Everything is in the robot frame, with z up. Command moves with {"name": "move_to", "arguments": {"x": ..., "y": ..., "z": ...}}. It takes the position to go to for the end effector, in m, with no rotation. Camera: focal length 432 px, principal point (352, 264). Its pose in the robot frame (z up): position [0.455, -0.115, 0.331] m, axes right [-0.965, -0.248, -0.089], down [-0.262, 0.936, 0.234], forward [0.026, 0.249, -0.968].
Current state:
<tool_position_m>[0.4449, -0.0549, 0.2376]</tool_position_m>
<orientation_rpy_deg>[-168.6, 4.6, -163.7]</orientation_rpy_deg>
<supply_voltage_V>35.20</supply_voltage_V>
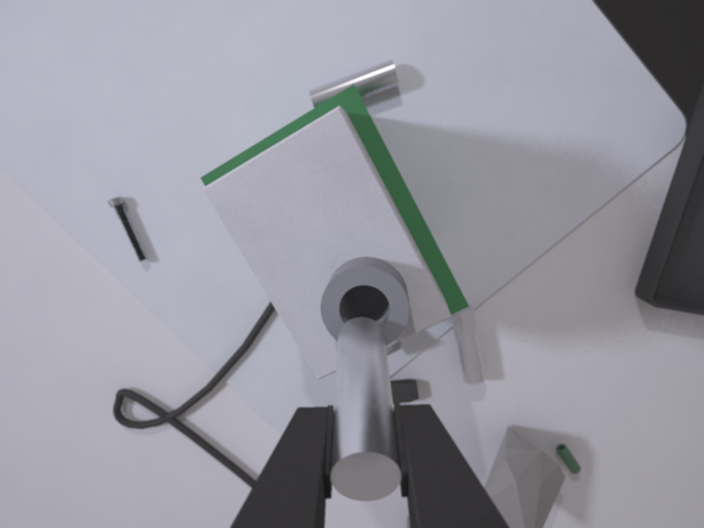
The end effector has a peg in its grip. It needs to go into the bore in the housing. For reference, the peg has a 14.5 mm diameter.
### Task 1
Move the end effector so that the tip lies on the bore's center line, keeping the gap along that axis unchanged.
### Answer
{"name": "move_to", "arguments": {"x": 0.4463, "y": -0.0633, "z": 0.2376}}
